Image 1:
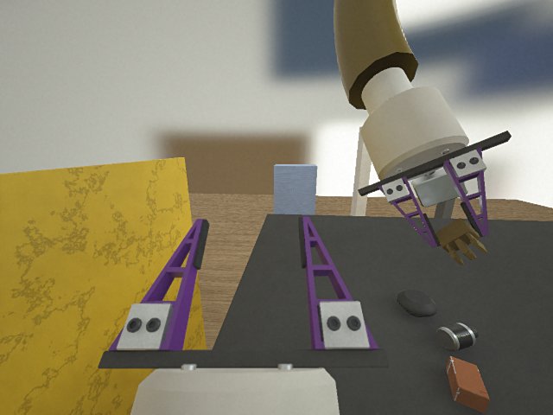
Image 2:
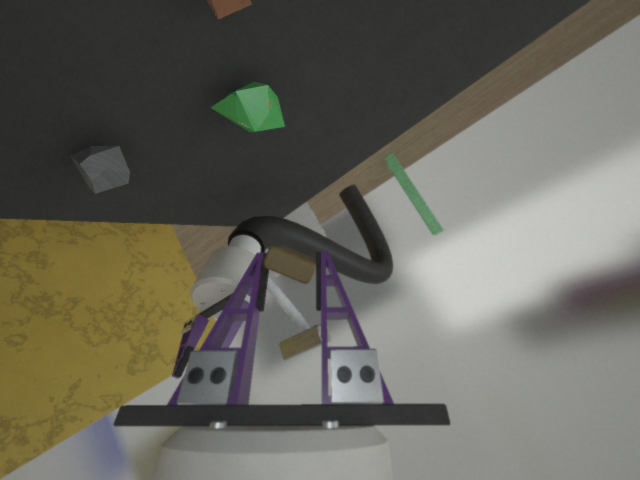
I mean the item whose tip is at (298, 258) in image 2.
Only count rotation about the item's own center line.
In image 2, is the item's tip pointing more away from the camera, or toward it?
away
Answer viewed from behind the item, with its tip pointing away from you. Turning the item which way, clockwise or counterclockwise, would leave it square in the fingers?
counterclockwise
